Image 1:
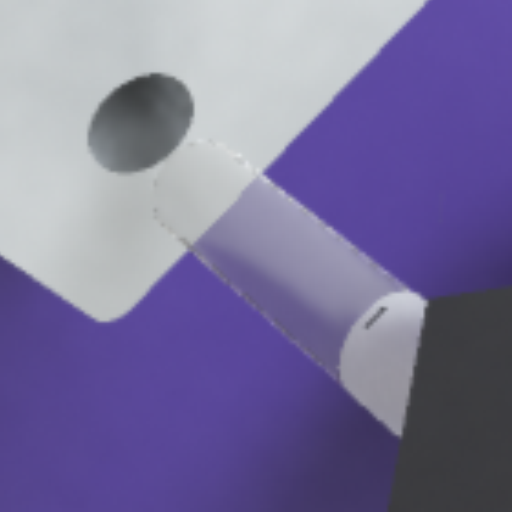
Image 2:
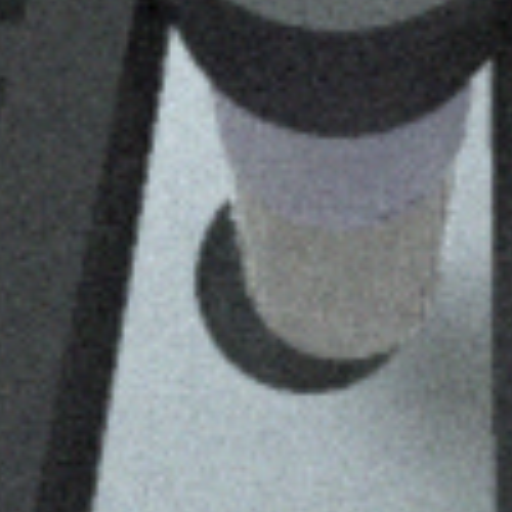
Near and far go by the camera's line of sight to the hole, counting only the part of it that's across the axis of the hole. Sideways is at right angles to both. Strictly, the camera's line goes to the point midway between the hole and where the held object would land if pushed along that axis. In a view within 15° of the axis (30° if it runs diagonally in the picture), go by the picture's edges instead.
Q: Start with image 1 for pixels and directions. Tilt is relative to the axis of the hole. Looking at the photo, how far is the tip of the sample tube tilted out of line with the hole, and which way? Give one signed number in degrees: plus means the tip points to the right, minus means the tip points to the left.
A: -8°

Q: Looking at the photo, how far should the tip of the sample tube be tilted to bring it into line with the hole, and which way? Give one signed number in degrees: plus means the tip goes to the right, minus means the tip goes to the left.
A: 8°

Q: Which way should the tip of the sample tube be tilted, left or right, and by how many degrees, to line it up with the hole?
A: Right, 8 degrees

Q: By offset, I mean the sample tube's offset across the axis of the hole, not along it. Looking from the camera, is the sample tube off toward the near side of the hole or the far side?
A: Far side

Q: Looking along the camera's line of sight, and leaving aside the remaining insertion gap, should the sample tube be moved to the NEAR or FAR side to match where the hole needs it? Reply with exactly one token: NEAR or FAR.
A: NEAR
